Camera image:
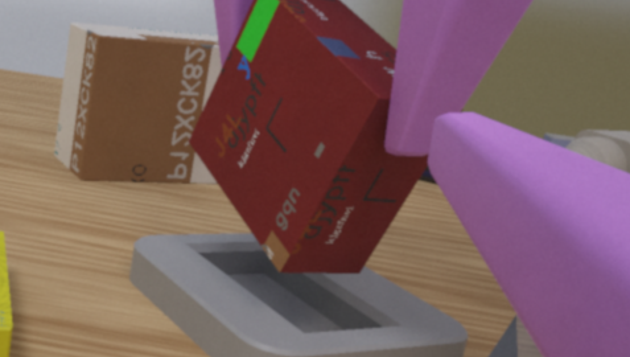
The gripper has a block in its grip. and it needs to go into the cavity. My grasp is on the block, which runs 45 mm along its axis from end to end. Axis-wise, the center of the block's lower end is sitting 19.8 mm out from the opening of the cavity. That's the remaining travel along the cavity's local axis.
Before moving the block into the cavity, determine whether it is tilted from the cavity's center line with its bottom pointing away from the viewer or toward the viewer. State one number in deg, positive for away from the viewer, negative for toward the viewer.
+14
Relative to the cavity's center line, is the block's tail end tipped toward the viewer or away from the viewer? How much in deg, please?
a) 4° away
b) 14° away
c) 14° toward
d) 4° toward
c
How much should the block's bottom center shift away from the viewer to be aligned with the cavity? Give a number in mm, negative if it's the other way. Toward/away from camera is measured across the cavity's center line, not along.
+4.9
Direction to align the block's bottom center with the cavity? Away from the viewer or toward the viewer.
away
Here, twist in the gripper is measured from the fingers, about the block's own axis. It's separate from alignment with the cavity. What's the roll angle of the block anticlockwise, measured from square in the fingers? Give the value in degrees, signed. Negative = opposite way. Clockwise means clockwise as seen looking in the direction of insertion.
+1
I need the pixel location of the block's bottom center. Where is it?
[268, 204]
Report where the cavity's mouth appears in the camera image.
[285, 281]
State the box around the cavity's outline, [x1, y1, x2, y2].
[194, 243, 390, 328]
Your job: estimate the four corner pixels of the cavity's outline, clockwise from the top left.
[194, 245], [269, 243], [390, 322], [306, 328]
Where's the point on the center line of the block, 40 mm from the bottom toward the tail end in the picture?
[345, 60]
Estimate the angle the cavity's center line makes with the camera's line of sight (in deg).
70°
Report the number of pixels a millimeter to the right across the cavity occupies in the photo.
4.2
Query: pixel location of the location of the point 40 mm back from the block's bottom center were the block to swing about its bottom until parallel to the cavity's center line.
[299, 37]
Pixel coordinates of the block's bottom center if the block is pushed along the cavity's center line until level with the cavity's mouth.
[254, 281]
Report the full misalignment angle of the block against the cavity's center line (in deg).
20°
